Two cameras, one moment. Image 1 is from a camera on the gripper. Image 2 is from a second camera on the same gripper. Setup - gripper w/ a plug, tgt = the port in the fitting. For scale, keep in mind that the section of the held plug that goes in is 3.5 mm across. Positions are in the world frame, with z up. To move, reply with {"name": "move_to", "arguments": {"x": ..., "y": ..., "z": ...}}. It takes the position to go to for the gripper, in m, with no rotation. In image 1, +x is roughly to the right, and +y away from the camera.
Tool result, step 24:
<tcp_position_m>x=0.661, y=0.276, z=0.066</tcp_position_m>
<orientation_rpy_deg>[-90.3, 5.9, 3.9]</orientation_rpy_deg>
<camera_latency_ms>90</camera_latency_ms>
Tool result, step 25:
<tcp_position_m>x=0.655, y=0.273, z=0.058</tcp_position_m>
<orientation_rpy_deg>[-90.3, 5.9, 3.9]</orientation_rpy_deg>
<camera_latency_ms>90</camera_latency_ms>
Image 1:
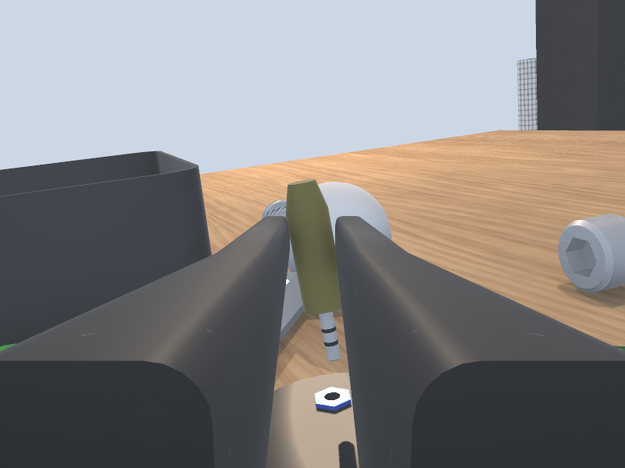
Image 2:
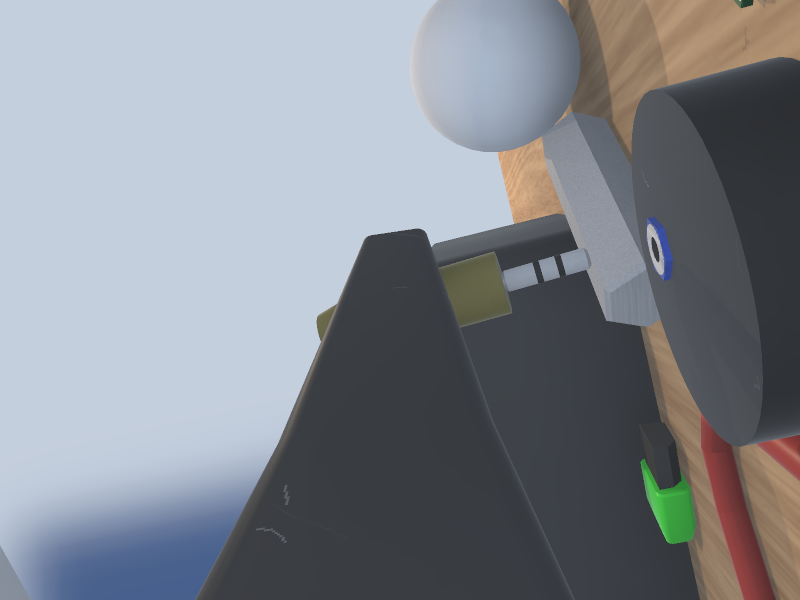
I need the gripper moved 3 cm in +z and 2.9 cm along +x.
{"name": "move_to", "arguments": {"x": 0.684, "y": 0.273, "z": 0.088}}
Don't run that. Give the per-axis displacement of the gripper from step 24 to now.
x=-0.006, y=-0.003, z=-0.008
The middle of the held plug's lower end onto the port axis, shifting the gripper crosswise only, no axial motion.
{"name": "move_to", "arguments": {"x": 0.654, "y": 0.273, "z": 0.058}}
